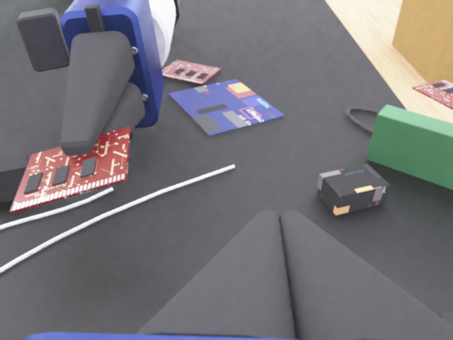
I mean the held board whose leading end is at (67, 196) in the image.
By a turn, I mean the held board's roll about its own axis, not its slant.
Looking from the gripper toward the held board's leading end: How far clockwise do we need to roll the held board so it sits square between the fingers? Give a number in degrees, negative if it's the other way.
-10

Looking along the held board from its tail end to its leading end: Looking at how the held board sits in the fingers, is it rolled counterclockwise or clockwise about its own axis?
clockwise

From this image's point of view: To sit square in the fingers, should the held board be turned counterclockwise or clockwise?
clockwise

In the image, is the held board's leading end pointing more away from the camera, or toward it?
toward
